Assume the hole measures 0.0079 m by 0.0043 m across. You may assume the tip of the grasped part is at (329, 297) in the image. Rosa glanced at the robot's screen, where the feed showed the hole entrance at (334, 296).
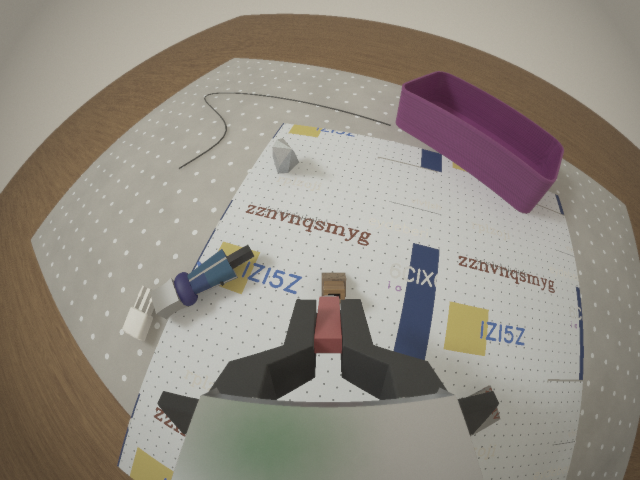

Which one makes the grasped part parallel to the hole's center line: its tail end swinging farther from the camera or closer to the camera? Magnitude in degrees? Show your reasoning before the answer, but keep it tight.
If it were straight, the grasped part would be seen about 22° from end-on
It's seen about 21° from end-on
Its tail end leans 22 - 21 = 1° closer to the camera, so its leading end points farther from the camera
Answer: farther, 1 deg

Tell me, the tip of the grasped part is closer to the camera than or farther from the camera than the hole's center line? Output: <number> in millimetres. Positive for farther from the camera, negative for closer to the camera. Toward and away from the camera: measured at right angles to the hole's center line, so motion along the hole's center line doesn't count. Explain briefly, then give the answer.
Leading end at (329, 297), hole at (334, 296)
Gap along the axis ≈ 28.2 mm
Pushed straight in, it lands at (329, 281)
Its miss has a component of 15.3 px closer to the camera
Scale that way ≈ 1.46 px/mm
Offset = 15.3 / 1.46 = 10.5 mm
Answer: -10.5

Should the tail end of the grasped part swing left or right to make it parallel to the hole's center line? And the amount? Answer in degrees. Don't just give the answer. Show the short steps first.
Leading end at (329, 297)
30 mm back along its center line: (328, 323)
If it were straight, that would be at (329, 323)
The difference has a component of 0.9 px left
At about 2.35 px/mm, that's 0.9 / 2.35 = 0.4 mm
Its tail end leans asin(0.4 / 30) = 1° that way, so its leading end points right
Answer: right, 1 deg

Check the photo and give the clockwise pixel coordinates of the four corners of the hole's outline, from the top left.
(328, 293), (340, 293), (340, 299), (328, 299)

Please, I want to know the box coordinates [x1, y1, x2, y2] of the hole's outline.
[328, 293, 340, 299]

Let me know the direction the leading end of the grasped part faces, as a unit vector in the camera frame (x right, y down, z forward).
[0.04, -0.15, 0.99]
